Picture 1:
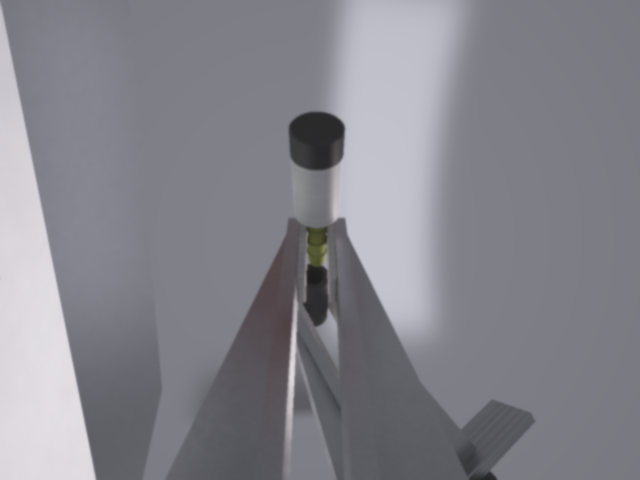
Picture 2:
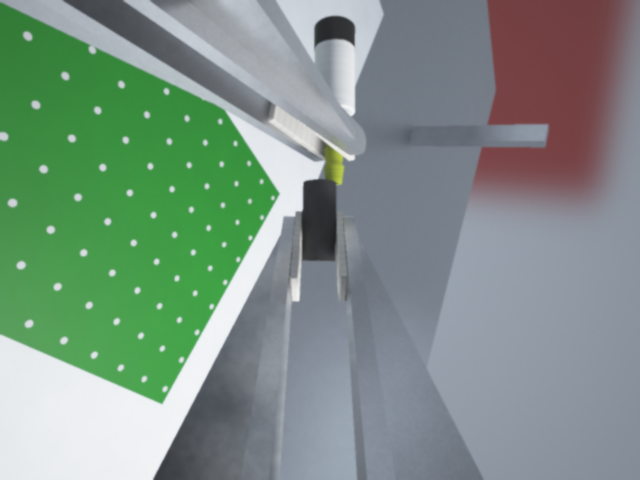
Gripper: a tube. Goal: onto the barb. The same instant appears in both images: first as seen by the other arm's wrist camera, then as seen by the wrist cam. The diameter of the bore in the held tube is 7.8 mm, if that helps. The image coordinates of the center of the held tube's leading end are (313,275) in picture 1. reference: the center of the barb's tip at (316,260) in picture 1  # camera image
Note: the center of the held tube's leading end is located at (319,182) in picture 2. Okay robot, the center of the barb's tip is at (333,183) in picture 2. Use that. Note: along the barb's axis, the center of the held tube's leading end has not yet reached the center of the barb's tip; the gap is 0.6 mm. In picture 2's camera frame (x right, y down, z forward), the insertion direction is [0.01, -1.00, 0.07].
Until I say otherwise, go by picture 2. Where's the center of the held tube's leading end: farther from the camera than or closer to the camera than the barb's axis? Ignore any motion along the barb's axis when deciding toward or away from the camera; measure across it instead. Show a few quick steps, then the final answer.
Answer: Picture 2: leading end at (319,182), barb at (333,183)
Picture 1: leading end at (313,275), barb at (316,260)
Let g be the gap along the axis, d the offset away from picture 2's camera, and s the offset to the right in picture 2
s ≈ -5.0 mm
In picture 2 it looks -0.4 mm out along the axis: 0.98 g + 0.2 d = -0.4
In picture 1 it looks 5.7 mm out along the axis: 0.61 g - 0.64 d - 0.47 s = 5.7
Solving: g = 0.6 mm, d = -4.7 mm
So: closer
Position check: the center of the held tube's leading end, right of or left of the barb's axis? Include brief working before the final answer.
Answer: Leading end at (319,182), barb at (333,183)
Gap along the axis ≈ 0.6 mm
Pushed straight on, it lands at (319,180)
Its miss has a component of 13.9 px left
Scale that way ≈ 2.78 px/mm
Offset = 13.9 / 2.78 = 5.0 mm
So: left
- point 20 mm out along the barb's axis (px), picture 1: (316,289)
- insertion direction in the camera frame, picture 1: [0.00, -0.65, -0.76]
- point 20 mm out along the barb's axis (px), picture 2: (333,238)
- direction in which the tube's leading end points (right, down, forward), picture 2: [0.02, -1.00, 0.07]
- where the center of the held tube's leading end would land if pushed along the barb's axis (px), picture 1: (313,274)
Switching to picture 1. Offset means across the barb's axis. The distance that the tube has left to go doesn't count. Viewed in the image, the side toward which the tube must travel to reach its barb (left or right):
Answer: Right
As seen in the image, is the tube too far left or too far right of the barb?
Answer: Too far left
